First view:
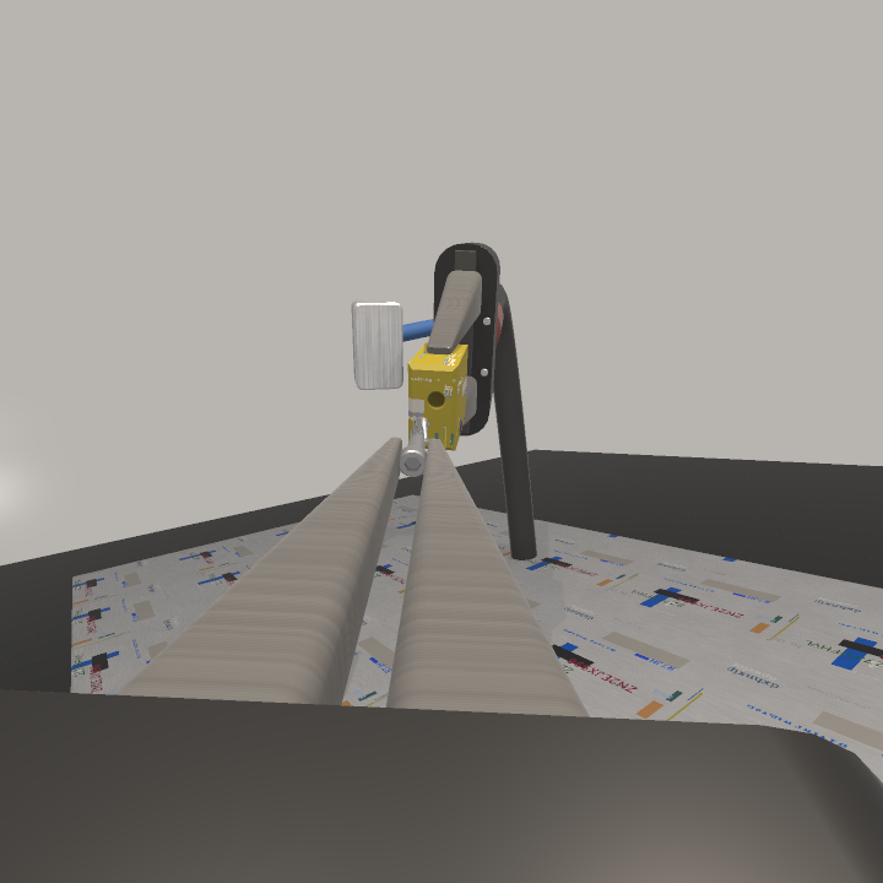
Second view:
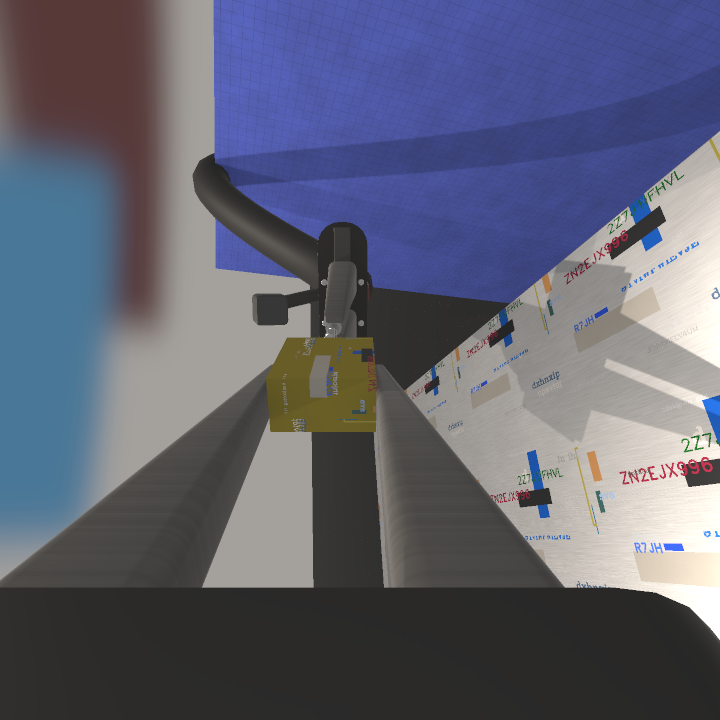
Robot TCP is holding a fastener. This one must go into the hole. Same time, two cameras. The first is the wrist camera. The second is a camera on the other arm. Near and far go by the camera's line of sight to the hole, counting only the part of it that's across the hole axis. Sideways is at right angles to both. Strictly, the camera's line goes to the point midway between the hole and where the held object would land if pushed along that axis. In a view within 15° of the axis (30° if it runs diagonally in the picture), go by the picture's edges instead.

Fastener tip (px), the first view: (421, 423)
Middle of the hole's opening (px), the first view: (436, 400)
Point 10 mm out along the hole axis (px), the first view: (432, 407)
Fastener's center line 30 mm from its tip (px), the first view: (414, 455)
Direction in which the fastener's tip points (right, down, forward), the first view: [0.04, -0.36, 0.93]
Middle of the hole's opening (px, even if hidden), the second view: (321, 361)
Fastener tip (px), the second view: (329, 340)
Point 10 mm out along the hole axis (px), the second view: (323, 354)
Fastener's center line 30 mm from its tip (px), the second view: (333, 329)
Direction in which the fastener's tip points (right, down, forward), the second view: [-0.01, 0.26, -0.97]
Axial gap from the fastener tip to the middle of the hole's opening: 24.9 mm
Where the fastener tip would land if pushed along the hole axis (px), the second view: (325, 357)
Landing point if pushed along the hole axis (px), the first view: (431, 404)
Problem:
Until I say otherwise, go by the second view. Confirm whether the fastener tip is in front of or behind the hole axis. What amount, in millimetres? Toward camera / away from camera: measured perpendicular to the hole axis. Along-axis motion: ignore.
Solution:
In front, 2.4 mm
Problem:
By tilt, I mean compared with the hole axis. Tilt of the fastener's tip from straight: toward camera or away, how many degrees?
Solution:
Toward, 5.4°
